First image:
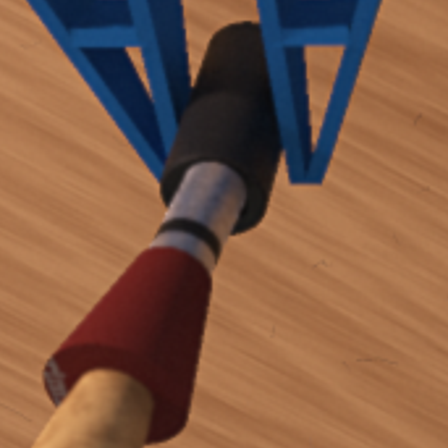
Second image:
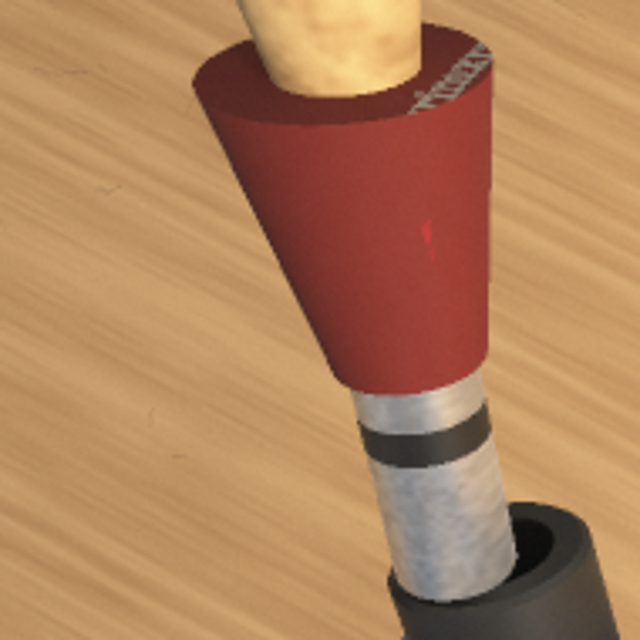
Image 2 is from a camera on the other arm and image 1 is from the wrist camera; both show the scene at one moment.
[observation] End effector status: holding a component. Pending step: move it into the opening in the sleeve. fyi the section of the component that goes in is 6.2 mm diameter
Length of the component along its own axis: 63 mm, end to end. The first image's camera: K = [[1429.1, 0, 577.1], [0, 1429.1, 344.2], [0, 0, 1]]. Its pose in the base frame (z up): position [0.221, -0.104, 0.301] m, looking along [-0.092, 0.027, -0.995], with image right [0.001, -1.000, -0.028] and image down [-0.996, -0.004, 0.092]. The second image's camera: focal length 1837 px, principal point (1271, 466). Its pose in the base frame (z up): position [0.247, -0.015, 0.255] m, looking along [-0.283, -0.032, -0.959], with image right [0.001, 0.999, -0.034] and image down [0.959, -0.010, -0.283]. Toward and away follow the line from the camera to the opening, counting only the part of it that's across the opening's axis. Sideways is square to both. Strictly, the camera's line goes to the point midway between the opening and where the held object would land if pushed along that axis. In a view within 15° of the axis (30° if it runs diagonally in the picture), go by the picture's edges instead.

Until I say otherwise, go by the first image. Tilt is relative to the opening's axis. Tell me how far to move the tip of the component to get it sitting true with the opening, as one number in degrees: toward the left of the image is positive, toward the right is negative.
5°
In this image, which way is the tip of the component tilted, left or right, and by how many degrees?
Right, 5 degrees
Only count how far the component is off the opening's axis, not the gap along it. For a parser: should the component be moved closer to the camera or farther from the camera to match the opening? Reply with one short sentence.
It should be moved farther from the camera.
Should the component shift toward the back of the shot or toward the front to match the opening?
Toward the back
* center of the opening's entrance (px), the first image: (212, 198)
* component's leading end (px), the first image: (216, 185)
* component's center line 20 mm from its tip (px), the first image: (151, 323)
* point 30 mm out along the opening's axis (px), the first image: (143, 420)
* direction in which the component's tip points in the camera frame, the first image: [0.12, -0.70, 0.70]
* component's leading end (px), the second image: (457, 567)
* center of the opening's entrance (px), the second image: (489, 552)
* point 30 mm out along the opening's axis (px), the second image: (324, 38)
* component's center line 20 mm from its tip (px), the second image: (385, 244)
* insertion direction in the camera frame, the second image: [0.03, 0.84, 0.55]
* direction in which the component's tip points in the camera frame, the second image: [-0.07, 0.83, 0.56]
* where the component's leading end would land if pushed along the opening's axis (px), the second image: (459, 574)
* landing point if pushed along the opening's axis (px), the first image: (217, 182)
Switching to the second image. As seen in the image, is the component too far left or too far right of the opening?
Too far left
